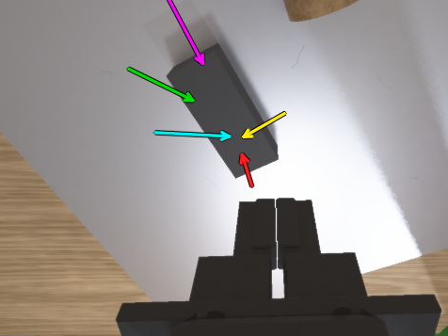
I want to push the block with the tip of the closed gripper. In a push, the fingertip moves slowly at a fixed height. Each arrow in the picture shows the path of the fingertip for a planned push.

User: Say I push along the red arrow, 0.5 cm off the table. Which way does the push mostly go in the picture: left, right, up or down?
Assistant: up

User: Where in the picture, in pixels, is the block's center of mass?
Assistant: (227, 114)

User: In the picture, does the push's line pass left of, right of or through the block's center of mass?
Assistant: Through it

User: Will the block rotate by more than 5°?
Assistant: No
